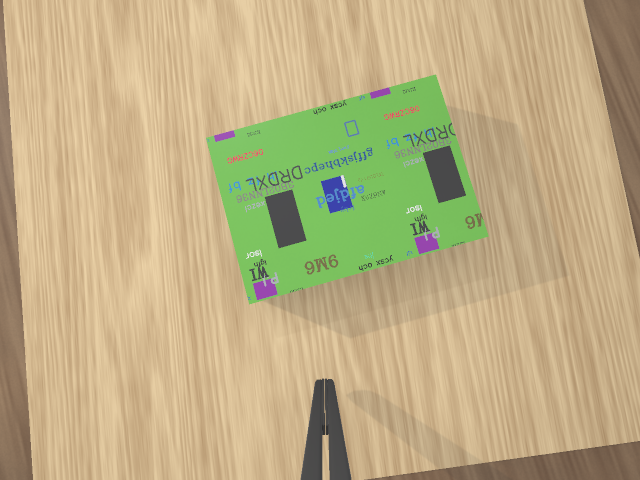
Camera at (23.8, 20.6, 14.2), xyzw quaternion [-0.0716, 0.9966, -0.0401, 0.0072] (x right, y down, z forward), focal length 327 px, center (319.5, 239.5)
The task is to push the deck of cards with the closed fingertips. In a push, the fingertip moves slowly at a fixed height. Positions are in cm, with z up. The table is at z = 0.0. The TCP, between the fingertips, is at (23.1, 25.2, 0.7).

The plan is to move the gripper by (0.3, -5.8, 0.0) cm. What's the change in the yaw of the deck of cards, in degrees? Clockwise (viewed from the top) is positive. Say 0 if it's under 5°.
0

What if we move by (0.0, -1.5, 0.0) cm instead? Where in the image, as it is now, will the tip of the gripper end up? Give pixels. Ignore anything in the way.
(329, 345)

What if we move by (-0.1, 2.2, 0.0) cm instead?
(319, 440)

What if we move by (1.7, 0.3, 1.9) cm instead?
(273, 403)
